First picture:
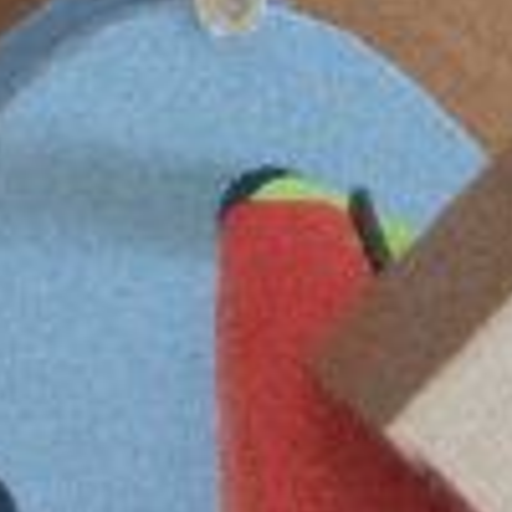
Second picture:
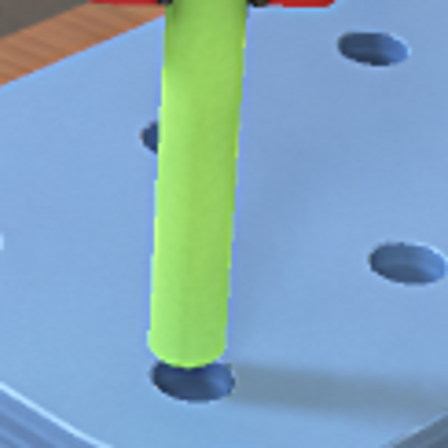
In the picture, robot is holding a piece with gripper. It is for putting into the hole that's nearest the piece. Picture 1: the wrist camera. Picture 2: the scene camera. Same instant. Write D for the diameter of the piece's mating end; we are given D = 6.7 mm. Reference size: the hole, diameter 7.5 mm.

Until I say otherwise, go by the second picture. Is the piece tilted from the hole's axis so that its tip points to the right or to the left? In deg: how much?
right, 2°
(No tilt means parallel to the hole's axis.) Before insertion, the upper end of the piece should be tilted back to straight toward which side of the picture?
Right
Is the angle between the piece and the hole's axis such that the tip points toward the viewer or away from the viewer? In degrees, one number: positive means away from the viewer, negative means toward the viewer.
2
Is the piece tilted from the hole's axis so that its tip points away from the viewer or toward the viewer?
away
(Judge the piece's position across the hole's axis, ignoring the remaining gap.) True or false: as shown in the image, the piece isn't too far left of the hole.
False
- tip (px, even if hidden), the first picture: (289, 226)
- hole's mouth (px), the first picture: (271, 221)
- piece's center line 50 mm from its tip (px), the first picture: (493, 347)
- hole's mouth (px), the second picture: (193, 376)
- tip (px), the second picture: (186, 350)
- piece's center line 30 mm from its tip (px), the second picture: (203, 57)
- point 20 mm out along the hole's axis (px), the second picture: (212, 183)
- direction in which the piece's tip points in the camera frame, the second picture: [-0.04, 0.80, 0.60]
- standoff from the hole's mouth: 3 mm
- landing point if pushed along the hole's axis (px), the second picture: (184, 377)
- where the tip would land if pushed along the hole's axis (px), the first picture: (283, 220)
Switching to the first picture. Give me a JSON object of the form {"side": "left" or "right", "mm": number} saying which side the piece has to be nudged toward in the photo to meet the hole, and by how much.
{"side": "left", "mm": 1}
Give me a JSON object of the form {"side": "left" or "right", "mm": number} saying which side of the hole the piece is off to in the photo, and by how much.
{"side": "right", "mm": 1}
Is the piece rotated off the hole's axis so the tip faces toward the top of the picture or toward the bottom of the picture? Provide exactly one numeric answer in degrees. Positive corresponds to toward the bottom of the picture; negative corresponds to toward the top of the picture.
2
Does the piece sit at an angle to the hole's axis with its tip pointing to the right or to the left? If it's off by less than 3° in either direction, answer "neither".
neither
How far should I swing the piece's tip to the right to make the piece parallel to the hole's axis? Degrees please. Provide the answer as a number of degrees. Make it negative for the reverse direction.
2
